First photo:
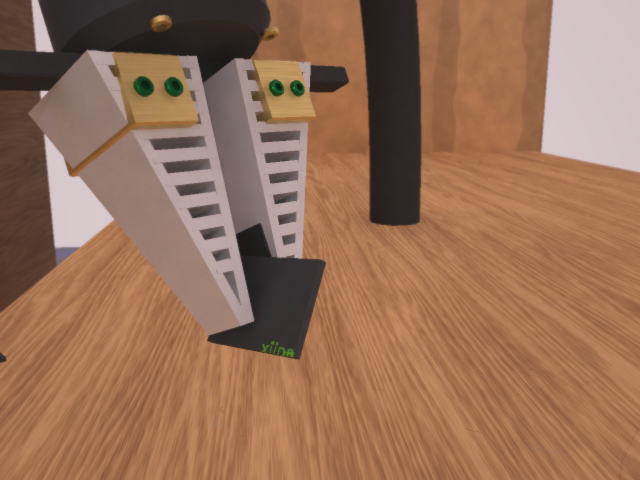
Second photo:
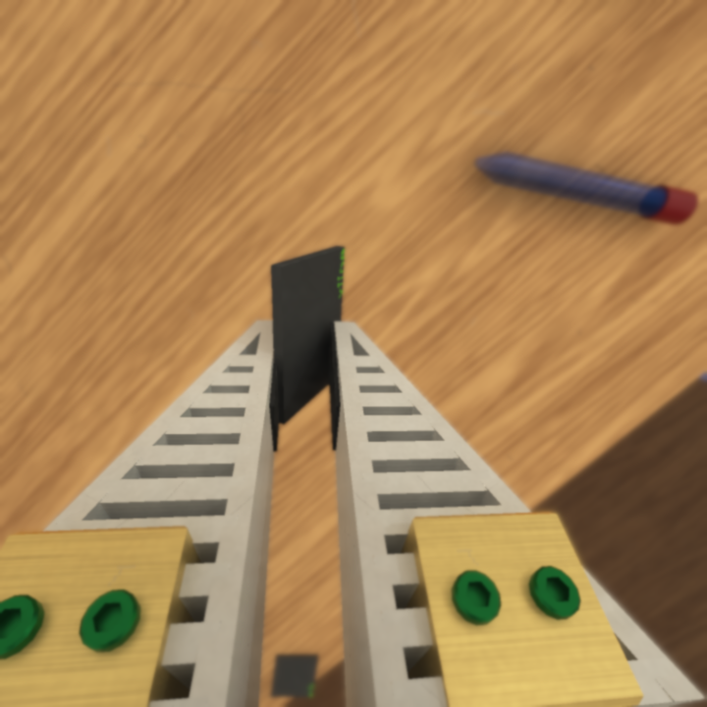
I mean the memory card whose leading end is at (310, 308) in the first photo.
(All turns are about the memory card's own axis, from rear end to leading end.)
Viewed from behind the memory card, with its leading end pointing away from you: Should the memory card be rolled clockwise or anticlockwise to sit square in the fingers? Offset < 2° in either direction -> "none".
clockwise
